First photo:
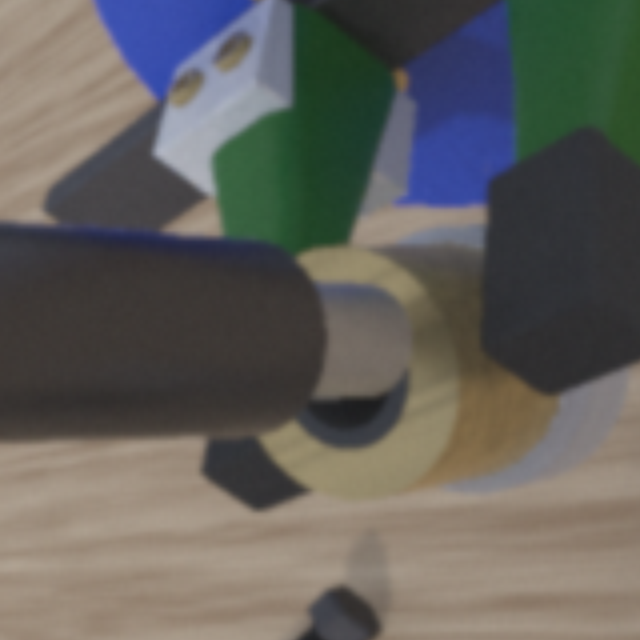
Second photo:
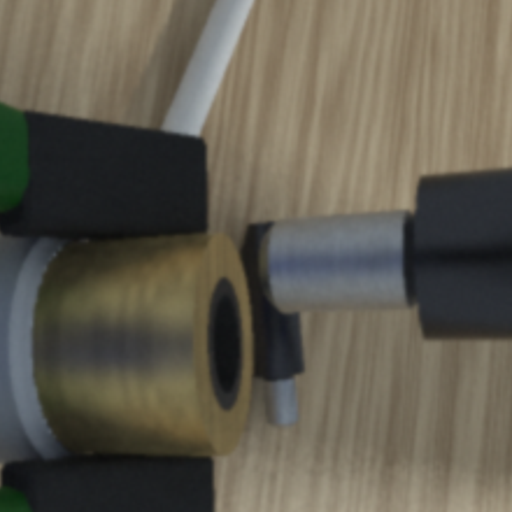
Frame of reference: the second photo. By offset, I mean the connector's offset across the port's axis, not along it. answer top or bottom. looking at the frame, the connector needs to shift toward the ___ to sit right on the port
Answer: bottom

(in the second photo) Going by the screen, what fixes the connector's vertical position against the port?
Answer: Bring it lower

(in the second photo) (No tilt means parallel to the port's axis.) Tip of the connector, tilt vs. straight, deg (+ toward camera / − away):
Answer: -5°

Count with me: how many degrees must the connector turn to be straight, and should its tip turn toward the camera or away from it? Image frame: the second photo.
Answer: 5 degrees, toward the camera.
